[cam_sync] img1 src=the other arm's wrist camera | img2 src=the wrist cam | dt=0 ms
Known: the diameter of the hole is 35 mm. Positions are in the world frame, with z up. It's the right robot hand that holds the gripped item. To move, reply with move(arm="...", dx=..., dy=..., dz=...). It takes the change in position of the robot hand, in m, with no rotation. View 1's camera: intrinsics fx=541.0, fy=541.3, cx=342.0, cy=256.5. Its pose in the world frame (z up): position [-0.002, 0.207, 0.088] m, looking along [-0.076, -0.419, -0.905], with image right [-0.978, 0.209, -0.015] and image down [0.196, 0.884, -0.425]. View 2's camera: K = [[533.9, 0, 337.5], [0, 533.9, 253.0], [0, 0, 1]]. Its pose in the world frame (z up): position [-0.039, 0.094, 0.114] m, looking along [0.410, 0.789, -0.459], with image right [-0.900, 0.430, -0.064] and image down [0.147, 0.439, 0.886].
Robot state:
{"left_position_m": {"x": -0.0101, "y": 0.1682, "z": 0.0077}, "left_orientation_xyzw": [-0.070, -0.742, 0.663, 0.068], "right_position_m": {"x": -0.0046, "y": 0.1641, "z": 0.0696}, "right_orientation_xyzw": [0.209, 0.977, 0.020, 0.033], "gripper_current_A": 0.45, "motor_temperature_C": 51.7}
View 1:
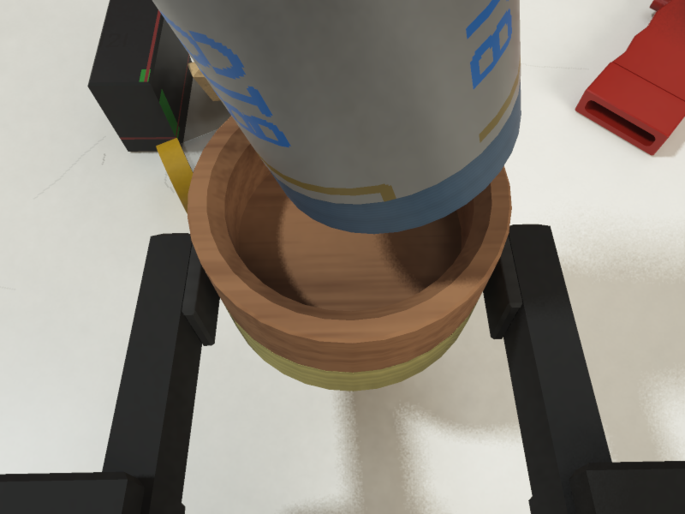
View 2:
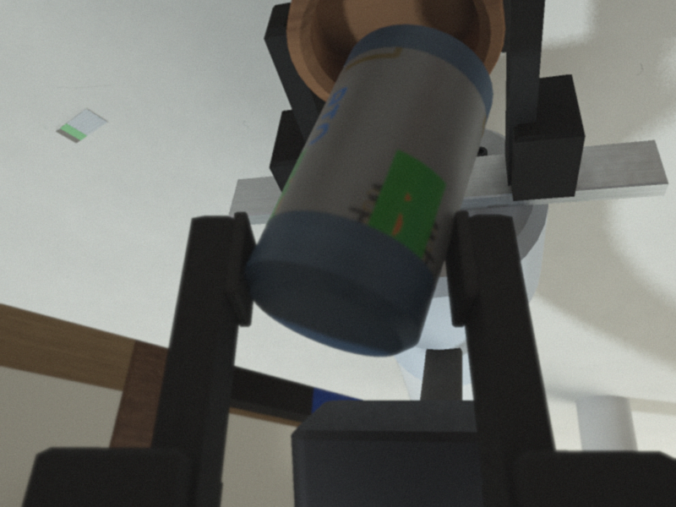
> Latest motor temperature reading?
51.7 C

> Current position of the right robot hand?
{"x": -0.0046, "y": 0.1641, "z": 0.0696}
